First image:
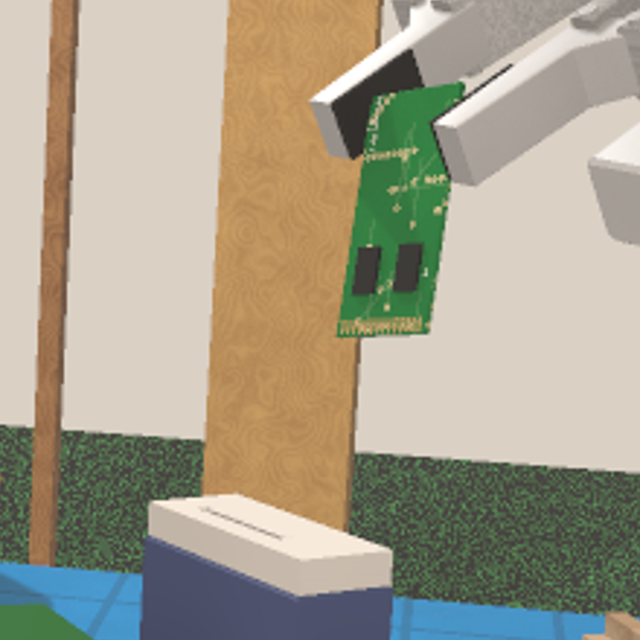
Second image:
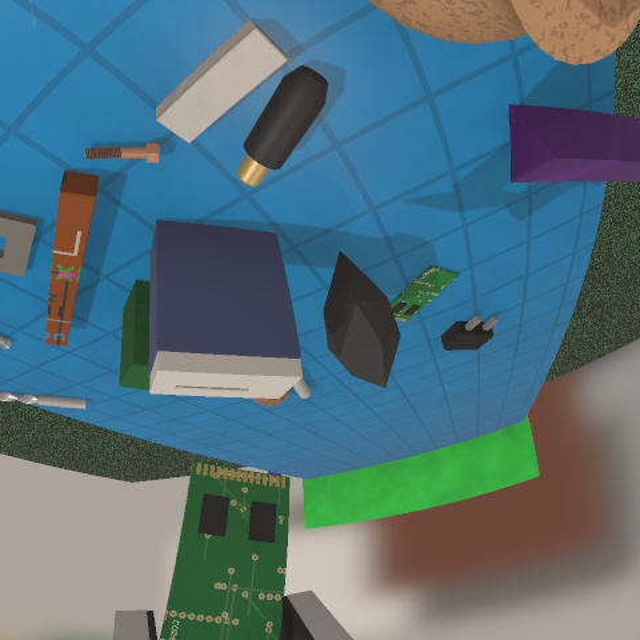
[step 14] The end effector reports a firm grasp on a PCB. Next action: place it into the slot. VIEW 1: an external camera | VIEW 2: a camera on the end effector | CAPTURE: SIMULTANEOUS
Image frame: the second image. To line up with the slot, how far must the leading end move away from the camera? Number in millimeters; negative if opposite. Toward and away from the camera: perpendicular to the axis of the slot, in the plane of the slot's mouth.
38
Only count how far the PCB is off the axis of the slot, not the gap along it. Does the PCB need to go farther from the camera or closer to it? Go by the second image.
Farther from the camera, by 38 mm.
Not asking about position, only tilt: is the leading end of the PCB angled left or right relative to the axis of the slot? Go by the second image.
right
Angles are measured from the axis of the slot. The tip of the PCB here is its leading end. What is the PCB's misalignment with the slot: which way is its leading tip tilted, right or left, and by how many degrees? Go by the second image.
Right, 6 degrees
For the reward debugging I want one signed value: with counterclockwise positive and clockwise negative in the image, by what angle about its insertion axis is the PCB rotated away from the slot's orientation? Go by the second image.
2°
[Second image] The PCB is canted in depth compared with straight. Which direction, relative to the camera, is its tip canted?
Away from the camera
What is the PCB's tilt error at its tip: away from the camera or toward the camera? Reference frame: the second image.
The tip is off by 18° away from the camera.
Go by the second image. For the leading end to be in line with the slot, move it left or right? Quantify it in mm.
9 mm left
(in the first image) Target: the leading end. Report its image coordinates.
[381, 335]
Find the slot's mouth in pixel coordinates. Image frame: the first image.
[243, 522]
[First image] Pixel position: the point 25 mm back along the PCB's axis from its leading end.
[397, 232]
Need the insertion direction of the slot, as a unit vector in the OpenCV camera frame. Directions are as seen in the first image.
[-0.03, 0.98, 0.17]
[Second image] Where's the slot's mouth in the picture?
[213, 389]
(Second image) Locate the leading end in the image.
[241, 470]
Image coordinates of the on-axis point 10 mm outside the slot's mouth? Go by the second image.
[214, 412]
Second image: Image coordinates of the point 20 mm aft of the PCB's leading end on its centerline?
[236, 534]
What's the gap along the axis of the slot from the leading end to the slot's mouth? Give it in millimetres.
41 mm
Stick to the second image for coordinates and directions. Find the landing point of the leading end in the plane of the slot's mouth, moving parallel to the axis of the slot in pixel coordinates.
[234, 346]
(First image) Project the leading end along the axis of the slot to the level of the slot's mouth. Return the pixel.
[370, 506]
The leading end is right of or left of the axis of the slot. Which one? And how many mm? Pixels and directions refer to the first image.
29 mm right
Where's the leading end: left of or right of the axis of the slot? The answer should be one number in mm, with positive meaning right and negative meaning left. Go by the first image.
29
